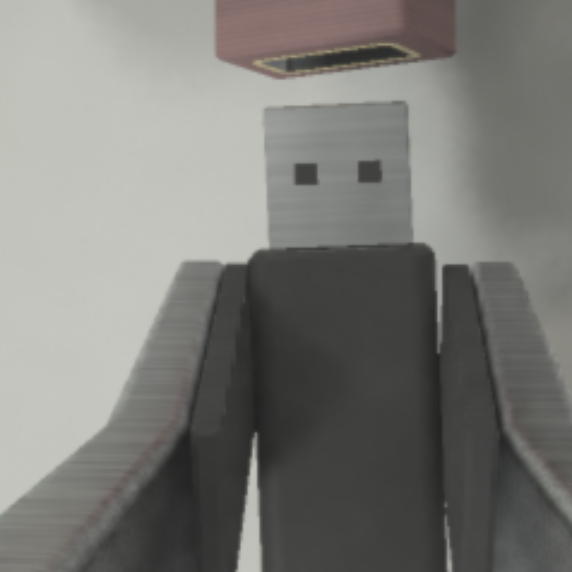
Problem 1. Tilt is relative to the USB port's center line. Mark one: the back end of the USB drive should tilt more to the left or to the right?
left
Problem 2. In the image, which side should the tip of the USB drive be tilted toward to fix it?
Right
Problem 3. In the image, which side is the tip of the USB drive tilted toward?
Left
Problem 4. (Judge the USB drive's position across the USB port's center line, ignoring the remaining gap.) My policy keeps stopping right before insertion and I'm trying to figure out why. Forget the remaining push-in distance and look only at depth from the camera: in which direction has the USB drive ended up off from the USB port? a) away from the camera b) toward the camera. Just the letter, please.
b
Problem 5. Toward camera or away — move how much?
1.7 mm away from the camera.
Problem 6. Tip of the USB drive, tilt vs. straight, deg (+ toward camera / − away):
7.4°
